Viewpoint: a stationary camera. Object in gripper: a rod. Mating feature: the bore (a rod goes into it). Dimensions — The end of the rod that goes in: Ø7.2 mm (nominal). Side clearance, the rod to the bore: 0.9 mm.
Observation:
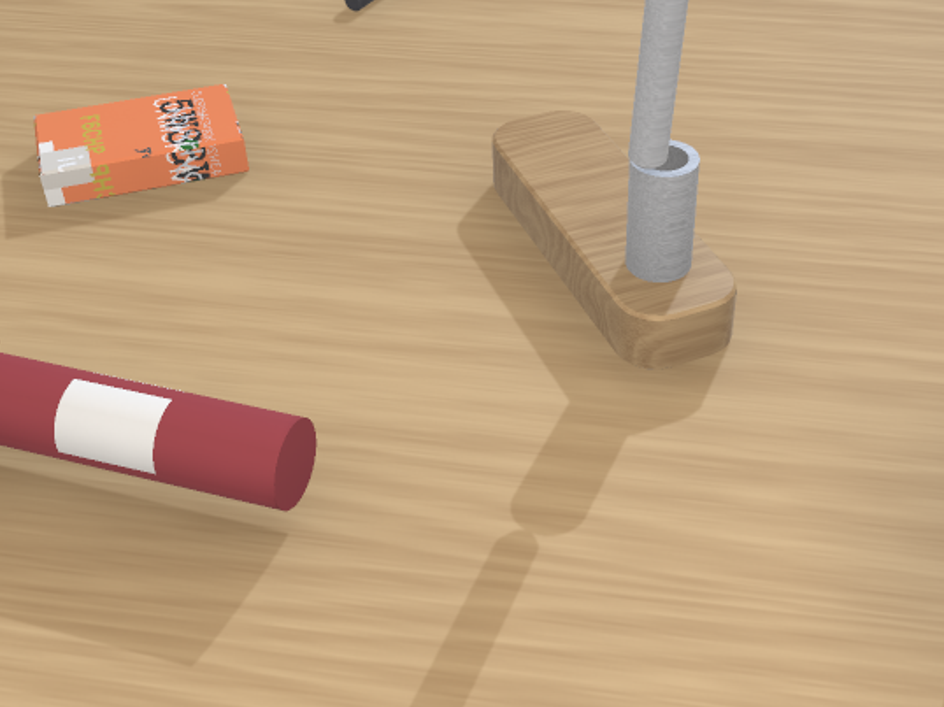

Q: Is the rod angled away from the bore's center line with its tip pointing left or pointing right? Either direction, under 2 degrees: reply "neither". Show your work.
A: Tip at (647,162)
30 mm back along its center line: (665,12)
If it were straight, that would be at (654,9)
The difference has a component of 10.8 px right
At about 5.99 px/mm, that's 10.8 / 5.99 = 1.8 mm
Its tail end leans asin(1.8 / 30) = 3° that way, so its tip points left
=> left
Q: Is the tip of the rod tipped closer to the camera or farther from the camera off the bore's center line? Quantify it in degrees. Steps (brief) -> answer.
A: Tip at (647,162)
30 mm back along its center line: (665,12)
If it were straight, that would be at (654,9)
The difference has a component of 2.5 px closer to the camera
At about 2.74 px/mm, that's 2.5 / 2.74 = 0.9 mm
Its tail end leans asin(0.9 / 30) = 2° that way, so its tip points farther from the camera
=> 2 degrees farther
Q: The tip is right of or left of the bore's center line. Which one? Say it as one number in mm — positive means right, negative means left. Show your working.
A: Tip at (647,162), bore at (664,157)
Gap along the axis ≈ 2.0 mm
Pushed straight in, it lands at (646,171)
Its miss has a component of 17.3 px left
Scale that way ≈ 5.44 px/mm
Offset = 17.3 / 5.44 = 3.2 mm
=> -3.2
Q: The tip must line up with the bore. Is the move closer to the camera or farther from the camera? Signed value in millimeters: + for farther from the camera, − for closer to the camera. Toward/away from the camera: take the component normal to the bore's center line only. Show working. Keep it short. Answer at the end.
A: Tip at (647,162), bore at (664,157)
Gap along the axis ≈ 2.0 mm
Pushed straight in, it lands at (646,171)
Its miss has a component of 14.2 px closer to the camera
Scale that way ≈ 2.95 px/mm
Offset = 14.2 / 2.95 = 4.8 mm
=> +4.8
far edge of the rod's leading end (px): (647,154)
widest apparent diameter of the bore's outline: 48 px
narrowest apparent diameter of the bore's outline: 26 px
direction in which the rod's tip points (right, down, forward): [-0.05, 0.73, 0.68]
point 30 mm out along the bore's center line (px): (673,7)
